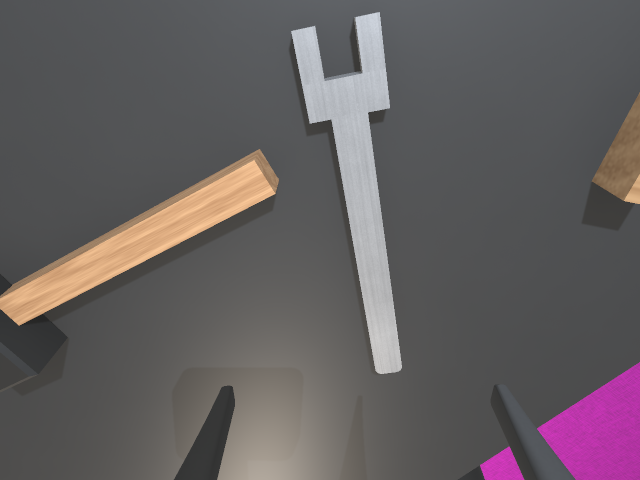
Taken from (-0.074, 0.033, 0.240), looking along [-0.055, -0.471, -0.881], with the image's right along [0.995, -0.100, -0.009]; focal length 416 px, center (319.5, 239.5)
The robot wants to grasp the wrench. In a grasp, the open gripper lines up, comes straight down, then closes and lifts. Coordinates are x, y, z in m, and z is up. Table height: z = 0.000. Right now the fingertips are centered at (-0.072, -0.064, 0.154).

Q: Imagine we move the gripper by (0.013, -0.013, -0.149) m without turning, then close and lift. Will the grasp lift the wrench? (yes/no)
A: yes

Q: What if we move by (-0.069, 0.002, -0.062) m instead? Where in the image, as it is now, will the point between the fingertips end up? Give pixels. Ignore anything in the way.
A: (190, 285)

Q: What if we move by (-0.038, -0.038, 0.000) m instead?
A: (256, 479)

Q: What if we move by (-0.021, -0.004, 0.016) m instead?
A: (288, 457)

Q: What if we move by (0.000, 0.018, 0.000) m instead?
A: (358, 346)

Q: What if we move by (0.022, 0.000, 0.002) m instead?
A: (438, 394)

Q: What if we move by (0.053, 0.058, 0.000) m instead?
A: (590, 194)

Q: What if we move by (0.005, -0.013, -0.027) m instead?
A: (373, 357)

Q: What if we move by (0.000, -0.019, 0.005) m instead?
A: (367, 451)
